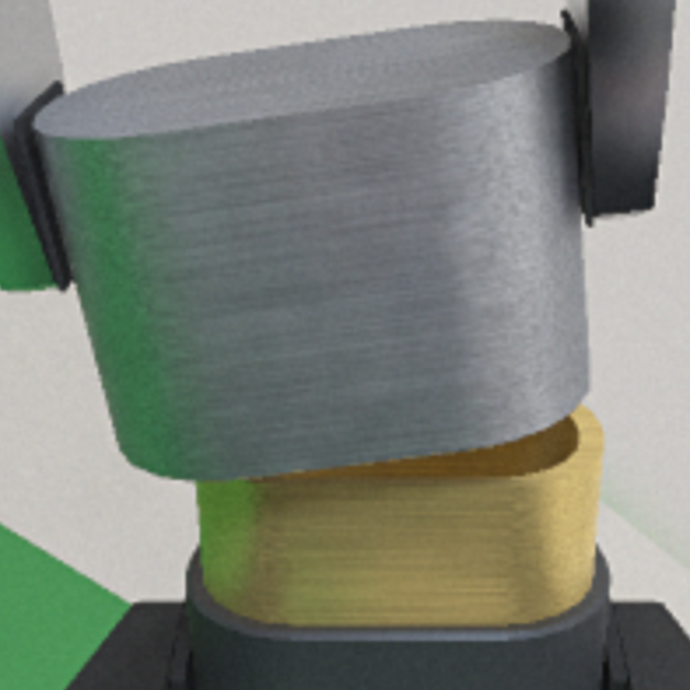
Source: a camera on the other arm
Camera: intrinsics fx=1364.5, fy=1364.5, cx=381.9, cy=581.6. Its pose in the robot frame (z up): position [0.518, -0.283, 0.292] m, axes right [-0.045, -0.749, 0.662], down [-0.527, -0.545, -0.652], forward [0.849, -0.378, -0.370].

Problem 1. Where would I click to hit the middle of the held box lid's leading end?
(352, 400)
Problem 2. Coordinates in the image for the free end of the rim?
(397, 430)
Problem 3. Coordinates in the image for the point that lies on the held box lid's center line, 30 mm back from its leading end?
(305, 108)
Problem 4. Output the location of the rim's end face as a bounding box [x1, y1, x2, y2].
[191, 383, 604, 485]
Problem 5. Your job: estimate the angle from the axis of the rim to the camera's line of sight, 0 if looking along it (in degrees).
64°
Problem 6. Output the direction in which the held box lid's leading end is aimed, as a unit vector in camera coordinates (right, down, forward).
[0.14, 0.84, 0.53]
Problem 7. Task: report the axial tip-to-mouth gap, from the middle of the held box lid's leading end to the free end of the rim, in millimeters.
5.5 mm
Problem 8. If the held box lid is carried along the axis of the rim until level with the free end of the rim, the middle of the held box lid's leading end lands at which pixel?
(353, 448)
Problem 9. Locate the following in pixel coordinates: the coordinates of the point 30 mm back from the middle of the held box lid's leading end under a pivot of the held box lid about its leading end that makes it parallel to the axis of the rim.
(347, 105)
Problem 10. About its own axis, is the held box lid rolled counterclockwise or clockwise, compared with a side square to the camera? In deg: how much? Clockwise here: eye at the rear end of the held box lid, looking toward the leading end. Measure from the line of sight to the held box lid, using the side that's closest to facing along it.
Clockwise, 4°
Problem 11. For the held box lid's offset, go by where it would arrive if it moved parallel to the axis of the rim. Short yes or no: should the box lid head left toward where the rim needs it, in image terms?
No
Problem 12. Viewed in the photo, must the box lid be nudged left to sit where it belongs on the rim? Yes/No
No
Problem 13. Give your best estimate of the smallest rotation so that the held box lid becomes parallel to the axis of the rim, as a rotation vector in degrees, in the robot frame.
[8, 0, 0]
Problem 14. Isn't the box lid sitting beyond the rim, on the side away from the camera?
No
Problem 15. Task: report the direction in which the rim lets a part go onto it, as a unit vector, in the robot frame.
[0.00, -0.67, -0.75]
